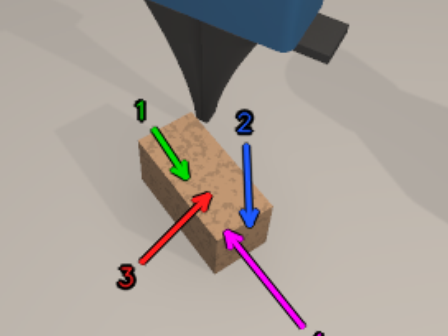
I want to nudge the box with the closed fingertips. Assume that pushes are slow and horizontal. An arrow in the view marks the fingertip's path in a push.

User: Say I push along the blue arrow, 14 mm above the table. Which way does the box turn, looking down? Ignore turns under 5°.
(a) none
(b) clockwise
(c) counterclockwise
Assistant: b
